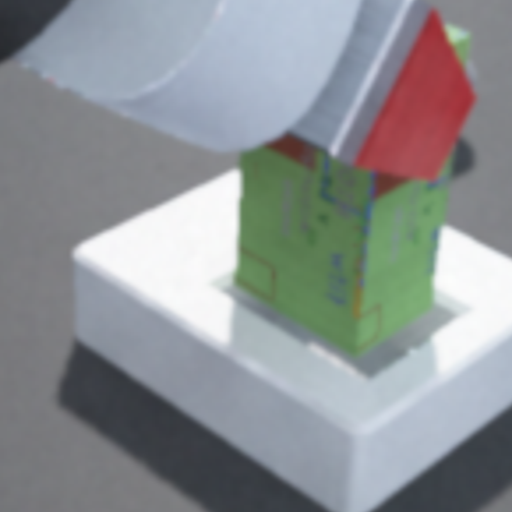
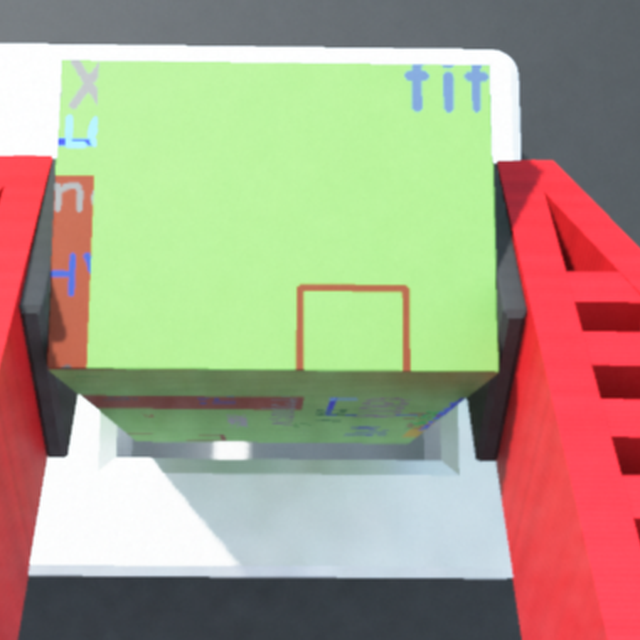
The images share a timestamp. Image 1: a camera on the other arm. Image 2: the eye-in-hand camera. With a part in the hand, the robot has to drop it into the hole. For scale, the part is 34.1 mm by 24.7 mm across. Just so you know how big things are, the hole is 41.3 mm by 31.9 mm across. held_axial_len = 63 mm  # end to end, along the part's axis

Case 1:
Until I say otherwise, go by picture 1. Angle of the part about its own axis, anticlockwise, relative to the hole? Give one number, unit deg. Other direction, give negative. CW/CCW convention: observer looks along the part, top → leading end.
0.0
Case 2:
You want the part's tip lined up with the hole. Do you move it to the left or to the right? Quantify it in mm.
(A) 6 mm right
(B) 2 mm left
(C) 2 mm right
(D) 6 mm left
C
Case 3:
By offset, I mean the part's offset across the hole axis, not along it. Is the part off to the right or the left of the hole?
It's off to the left.
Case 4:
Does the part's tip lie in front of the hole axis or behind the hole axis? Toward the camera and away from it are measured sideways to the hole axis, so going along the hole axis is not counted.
in front
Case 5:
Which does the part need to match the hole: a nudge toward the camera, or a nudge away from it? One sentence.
It needs a nudge away from the camera.
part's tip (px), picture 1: (332, 297)
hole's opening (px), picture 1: (340, 296)
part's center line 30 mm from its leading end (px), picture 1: (343, 174)
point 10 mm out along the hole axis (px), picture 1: (344, 256)
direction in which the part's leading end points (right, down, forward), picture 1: [-0.07, 0.83, 0.55]
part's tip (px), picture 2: (273, 345)
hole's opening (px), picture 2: (279, 332)
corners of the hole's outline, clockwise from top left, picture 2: (122, 210), (438, 213), (443, 459), (113, 456)
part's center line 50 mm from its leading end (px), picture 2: (274, 251)
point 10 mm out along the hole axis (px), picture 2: (280, 318)
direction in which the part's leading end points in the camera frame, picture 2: [-0.01, 0.20, 0.98]
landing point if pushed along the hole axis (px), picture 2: (273, 345)
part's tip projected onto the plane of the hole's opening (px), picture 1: (332, 297)
